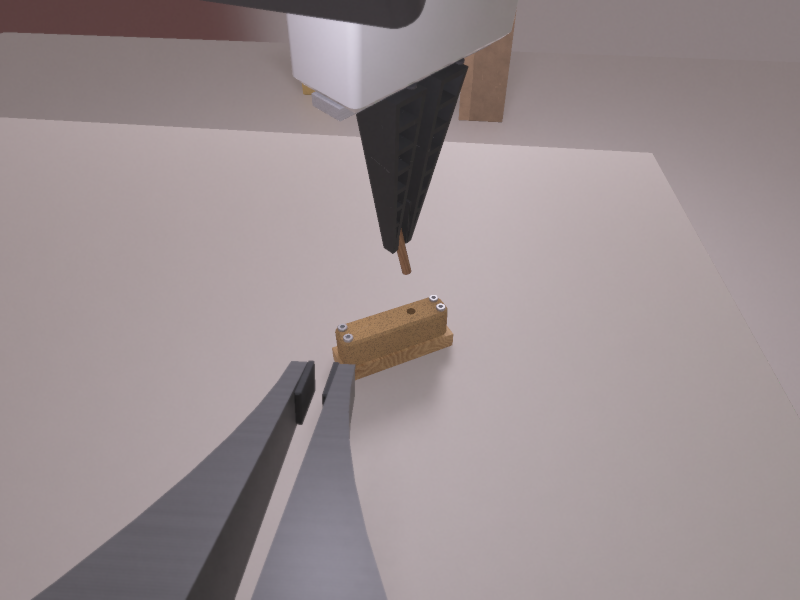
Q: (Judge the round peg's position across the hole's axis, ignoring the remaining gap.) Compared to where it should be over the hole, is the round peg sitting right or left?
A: left
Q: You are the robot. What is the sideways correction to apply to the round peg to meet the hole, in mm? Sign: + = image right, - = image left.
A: +2.8 mm
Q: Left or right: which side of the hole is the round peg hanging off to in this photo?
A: left
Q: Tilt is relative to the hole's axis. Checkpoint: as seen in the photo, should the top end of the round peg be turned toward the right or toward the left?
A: right
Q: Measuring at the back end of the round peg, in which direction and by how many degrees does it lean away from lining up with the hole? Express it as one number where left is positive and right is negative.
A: +10.7°
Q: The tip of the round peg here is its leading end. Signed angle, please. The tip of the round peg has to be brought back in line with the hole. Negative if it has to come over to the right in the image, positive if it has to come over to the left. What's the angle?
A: 10.7°
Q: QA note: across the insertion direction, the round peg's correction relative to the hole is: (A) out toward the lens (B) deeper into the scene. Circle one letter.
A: A
